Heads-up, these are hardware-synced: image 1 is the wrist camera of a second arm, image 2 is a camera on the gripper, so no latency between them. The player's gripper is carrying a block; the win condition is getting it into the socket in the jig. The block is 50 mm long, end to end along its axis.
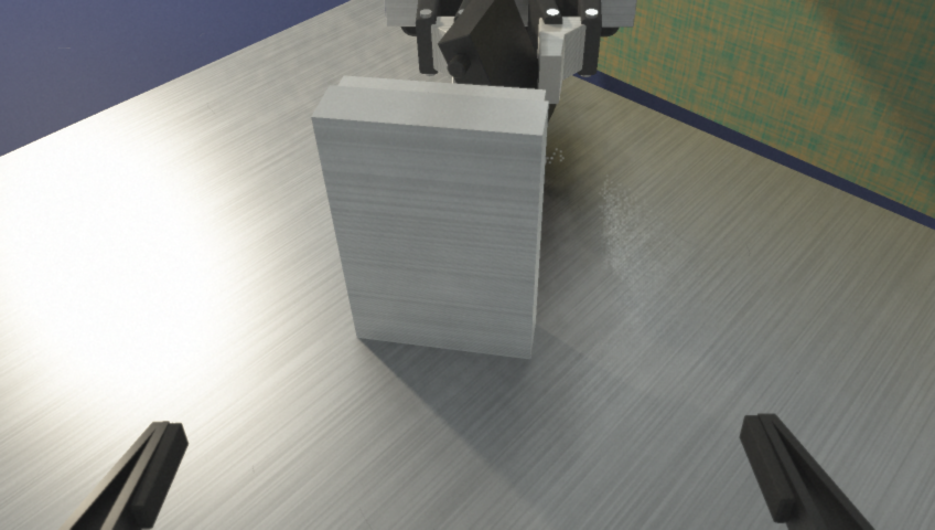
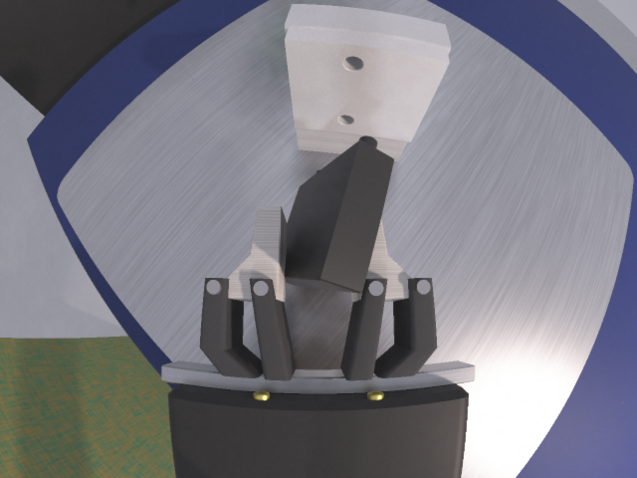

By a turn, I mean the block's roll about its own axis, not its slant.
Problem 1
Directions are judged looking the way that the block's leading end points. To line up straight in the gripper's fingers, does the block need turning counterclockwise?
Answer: yes
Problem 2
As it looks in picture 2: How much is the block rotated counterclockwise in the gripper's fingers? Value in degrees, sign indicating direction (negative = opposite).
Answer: -24
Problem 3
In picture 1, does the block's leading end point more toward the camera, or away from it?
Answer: toward
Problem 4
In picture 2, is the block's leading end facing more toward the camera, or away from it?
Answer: away
